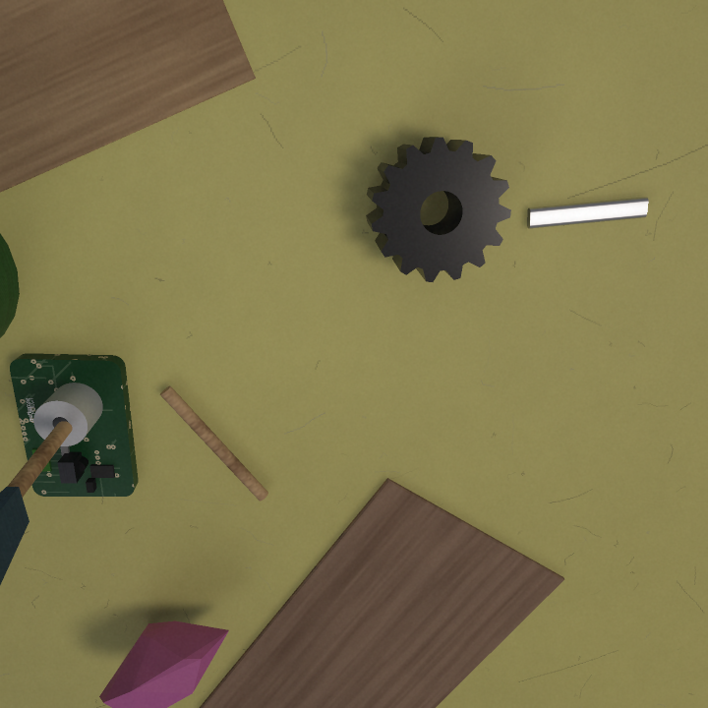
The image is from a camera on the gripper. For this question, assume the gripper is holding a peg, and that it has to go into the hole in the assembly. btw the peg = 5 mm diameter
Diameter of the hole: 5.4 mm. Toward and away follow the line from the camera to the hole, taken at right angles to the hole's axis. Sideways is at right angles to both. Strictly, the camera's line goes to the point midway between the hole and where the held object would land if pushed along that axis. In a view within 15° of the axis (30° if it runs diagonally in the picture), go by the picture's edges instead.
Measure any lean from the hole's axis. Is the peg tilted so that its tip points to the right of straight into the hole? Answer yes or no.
no
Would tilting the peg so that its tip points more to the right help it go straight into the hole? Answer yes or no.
yes
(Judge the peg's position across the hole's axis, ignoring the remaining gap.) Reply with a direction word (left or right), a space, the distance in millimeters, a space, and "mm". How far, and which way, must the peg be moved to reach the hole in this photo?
left 1.7 mm
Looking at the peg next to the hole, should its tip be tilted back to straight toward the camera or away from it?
Its tip should be tilted back toward the camera.
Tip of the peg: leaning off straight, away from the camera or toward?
Away
